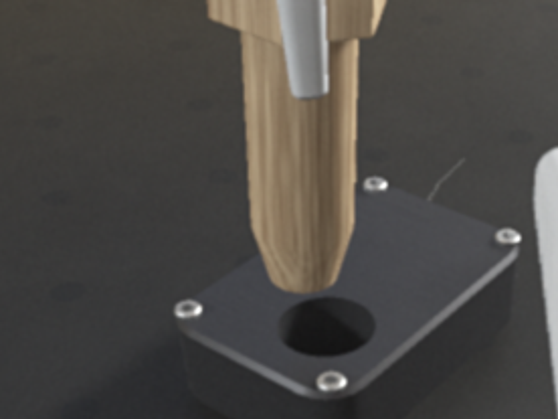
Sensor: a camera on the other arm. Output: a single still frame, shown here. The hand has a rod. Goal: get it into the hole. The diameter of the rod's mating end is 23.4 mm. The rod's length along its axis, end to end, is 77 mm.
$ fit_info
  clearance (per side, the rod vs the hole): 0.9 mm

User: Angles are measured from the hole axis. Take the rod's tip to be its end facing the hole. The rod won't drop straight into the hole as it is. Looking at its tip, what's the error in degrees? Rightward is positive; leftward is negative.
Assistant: -3°
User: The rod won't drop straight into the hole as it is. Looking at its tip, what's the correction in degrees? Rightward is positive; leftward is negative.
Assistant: +3°
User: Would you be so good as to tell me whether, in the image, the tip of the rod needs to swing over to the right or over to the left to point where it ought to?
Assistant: It needs to swing 3° over to the right.
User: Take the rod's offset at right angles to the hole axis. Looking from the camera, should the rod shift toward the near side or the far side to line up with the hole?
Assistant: Far side
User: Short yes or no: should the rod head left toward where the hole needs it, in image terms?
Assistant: No
